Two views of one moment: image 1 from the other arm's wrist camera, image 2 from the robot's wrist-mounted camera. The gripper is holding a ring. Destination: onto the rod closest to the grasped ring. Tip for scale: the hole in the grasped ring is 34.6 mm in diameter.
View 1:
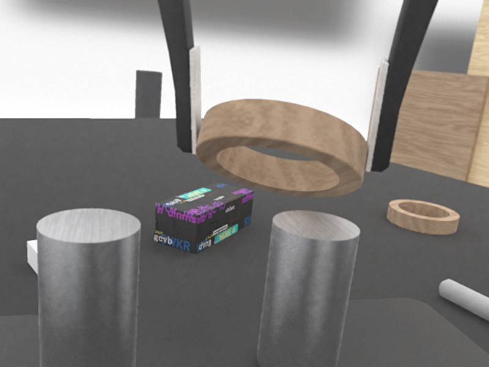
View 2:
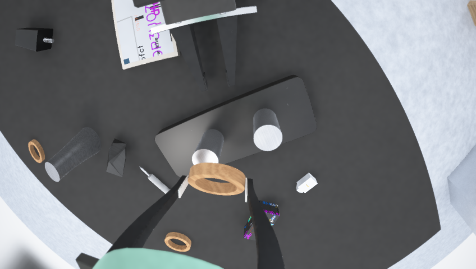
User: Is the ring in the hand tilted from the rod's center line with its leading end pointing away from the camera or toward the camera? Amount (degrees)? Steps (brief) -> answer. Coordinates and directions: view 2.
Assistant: If it were straight, the ring would be seen about 37° from end-on
It's seen about 68° from end-on
Its tail end leans 68 - 37 = 31° away from the camera, so its leading end points toward the camera
Final answer: 31° toward

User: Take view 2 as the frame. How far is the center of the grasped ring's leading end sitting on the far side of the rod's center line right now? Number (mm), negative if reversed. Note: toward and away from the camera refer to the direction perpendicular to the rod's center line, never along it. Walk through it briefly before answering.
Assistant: View 2: leading end at (217,175), rod at (205,160)
View 1: leading end at (276,170), rod at (315,224)
Let g be the gap along the axis, d the offset away from view 2's camera, and s the offset to the right in view 2
s ≈ 13.8 mm
In view 2 it looks 7.7 mm out along the axis: 0.57 g + 0.82 d - 0.05 s = 7.7
In view 1 it looks 13.1 mm out along the axis: 0.95 g + 0.3 d + 0.08 s = 13.1
Solving: g = 12.0 mm, d = 1.9 mm
Final answer: +1.9
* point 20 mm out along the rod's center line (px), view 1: (326,151)
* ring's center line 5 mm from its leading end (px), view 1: (280,154)
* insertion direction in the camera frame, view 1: [-0.09, 0.96, 0.27]
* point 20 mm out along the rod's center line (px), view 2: (200,173)
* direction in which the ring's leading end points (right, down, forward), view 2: [0.10, -0.82, 0.56]
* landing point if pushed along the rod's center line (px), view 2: (219,167)
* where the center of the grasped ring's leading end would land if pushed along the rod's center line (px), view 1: (272,211)
